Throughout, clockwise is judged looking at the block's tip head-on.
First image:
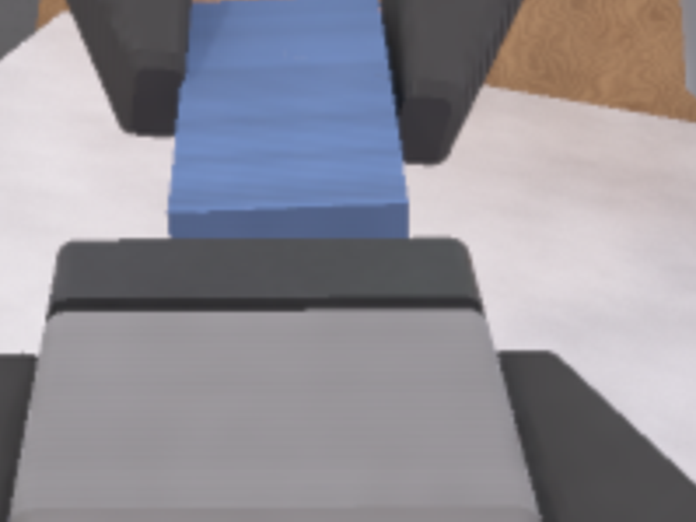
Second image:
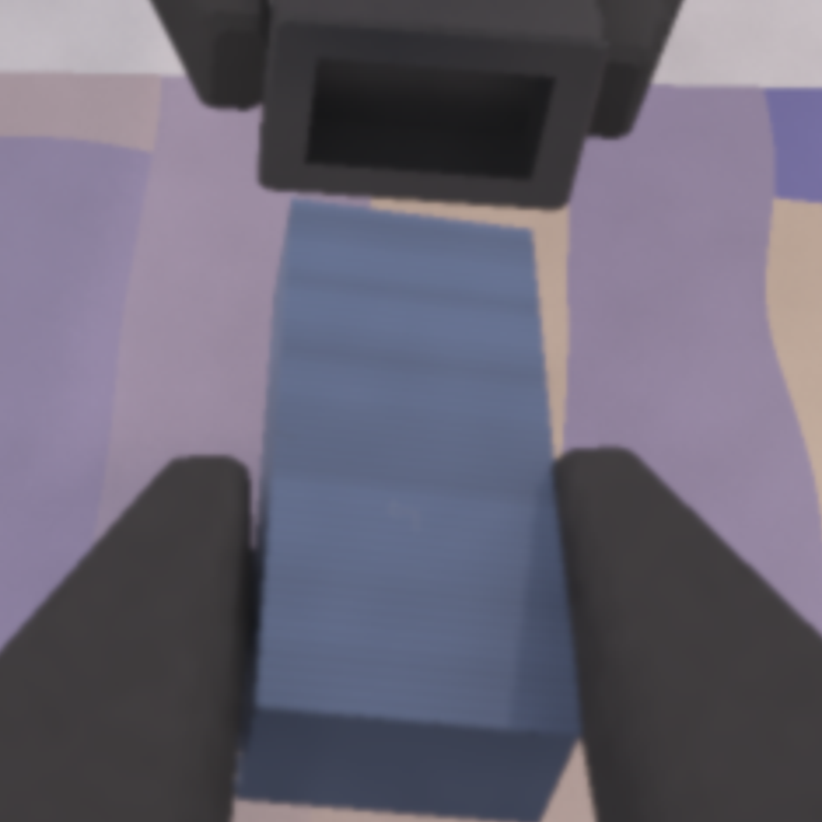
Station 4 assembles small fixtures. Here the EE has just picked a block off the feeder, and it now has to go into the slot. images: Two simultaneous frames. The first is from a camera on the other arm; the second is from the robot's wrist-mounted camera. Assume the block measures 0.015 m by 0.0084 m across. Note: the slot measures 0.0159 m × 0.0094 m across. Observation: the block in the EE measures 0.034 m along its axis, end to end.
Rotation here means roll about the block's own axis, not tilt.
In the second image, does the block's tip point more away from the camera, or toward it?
Away

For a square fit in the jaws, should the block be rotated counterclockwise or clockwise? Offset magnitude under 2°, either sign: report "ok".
Clockwise

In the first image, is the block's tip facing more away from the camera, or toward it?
Toward
